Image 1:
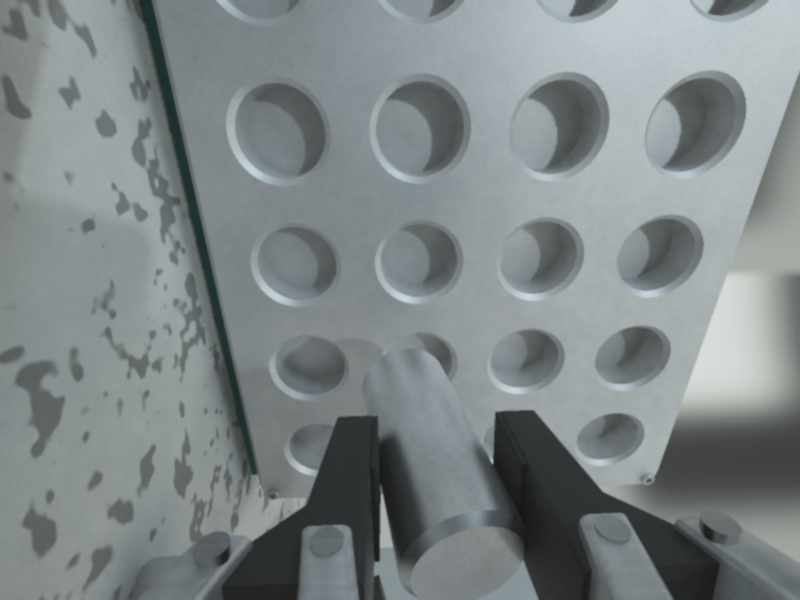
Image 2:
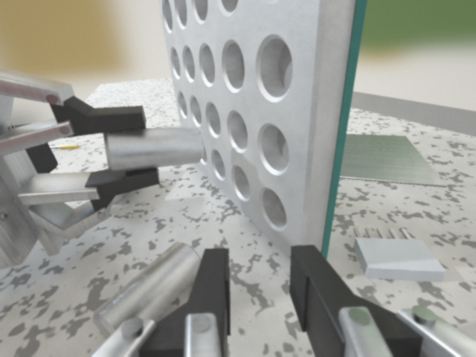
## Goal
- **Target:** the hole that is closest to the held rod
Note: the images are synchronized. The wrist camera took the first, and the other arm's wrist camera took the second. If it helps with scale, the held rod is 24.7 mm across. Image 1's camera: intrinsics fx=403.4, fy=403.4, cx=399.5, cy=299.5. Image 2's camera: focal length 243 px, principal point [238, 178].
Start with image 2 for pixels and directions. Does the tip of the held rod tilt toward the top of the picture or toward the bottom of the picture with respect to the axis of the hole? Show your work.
Tip at [197, 144]
50 mm back along its center line: [116, 150]
If it were straight, that would be at [119, 163]
The difference has a component of 13.4 px toward the top of the picture
At about 1.73 px/mm, that's 13.4 / 1.73 = 7.7 mm
Its tail end leans asin(7.7 / 50) = 9° that way, so its tip points toward the bottom of the picture
Answer: Down
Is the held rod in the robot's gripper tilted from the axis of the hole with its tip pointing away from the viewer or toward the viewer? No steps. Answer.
Away
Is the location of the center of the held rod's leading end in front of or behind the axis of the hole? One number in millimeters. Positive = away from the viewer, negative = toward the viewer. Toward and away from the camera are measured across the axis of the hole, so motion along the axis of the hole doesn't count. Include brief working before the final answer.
Image 2: tip at [197, 144], hole at [236, 132]
Image 1: tip at [402, 380], hole at [418, 366]
Let g be the gap along the axis, d the offset away from image 2's camera, and s the offset downward in image 2
s ≈ 2.3 mm
In image 2 it looks 27.7 mm out along the axis: 0.9 g + 0.44 d = 27.7
In image 1 it looks 3.7 mm out along the axis: 0.57 g - 0.8 d + 0.19 s = 3.7
Solving: g = 24.3 mm, d = 13.2 mm
Answer: 13.2
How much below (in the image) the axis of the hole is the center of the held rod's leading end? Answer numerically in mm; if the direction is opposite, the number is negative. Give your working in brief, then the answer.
Tip at [197, 144], hole at [236, 132]
Gap along the axis ≈ 24.4 mm
Pushed straight in, it lands at [229, 137]
Its miss has a component of 3.4 px toward the bottom of the picture
Scale that way ≈ 1.46 px/mm
Offset = 3.4 / 1.46 = 2.3 mm
Answer: 2.3
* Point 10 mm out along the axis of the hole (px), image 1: [420, 382]
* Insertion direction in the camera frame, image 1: [-0.04, -0.42, 0.91]
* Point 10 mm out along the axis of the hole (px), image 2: [223, 135]
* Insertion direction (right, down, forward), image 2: [0.87, -0.28, 0.40]
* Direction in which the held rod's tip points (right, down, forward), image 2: [0.87, -0.13, 0.48]
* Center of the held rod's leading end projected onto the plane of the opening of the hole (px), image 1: [399, 339]
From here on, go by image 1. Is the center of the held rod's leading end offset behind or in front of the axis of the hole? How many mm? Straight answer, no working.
In front, 12.2 mm
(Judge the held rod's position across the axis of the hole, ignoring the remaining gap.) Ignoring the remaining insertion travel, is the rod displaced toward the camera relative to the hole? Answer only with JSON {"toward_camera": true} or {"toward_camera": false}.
{"toward_camera": true}
